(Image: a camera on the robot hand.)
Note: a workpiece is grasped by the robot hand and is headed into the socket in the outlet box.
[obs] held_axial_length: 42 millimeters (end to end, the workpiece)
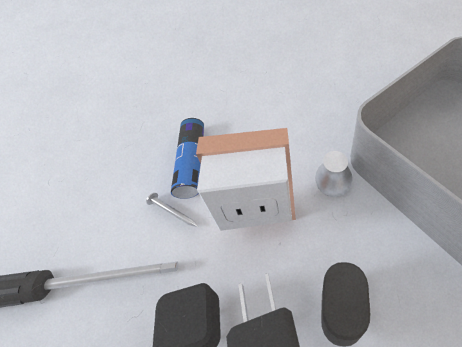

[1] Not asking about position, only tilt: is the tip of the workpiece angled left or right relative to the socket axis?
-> left

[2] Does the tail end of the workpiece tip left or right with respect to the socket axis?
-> right

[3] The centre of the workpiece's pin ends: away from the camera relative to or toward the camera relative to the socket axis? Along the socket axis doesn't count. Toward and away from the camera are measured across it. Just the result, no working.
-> away

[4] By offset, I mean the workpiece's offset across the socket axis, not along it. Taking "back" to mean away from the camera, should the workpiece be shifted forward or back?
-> forward
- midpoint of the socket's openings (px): (250, 210)
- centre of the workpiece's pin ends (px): (254, 279)
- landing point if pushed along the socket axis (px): (254, 214)
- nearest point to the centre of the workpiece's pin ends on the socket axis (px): (250, 276)
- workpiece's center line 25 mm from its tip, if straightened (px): (254, 346)
